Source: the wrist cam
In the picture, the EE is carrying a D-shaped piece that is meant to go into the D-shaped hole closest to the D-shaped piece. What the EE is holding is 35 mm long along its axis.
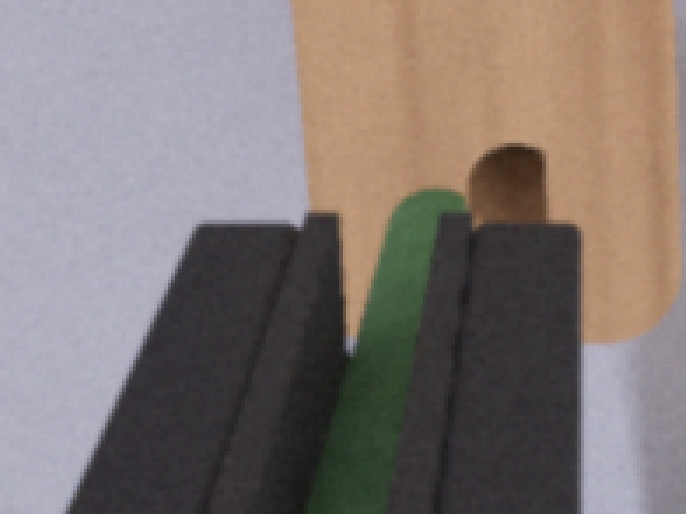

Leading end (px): (438,233)
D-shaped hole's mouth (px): (516,191)
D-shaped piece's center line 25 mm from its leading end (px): (383,491)
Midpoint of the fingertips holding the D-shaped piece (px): (397,348)
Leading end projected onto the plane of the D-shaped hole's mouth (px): (456,147)
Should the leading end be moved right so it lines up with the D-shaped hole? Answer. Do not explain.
Yes
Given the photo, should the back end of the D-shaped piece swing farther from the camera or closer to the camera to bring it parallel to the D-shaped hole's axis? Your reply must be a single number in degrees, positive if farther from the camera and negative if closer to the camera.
0
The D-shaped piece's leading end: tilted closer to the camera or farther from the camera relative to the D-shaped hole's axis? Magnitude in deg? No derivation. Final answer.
0°
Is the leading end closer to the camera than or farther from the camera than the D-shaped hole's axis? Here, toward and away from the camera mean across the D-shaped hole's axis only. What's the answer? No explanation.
Closer
